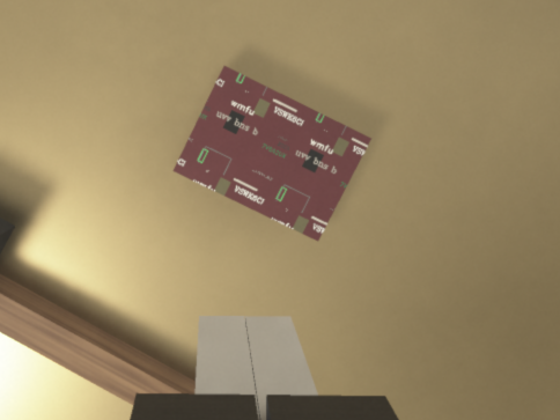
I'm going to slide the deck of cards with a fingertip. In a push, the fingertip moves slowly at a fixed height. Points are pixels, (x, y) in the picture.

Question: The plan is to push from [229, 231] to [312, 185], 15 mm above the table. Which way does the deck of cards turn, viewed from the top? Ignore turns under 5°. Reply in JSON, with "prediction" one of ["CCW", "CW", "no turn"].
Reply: {"prediction": "CCW"}

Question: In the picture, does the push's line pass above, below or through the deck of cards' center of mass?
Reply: Below it

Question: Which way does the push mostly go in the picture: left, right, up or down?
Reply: right
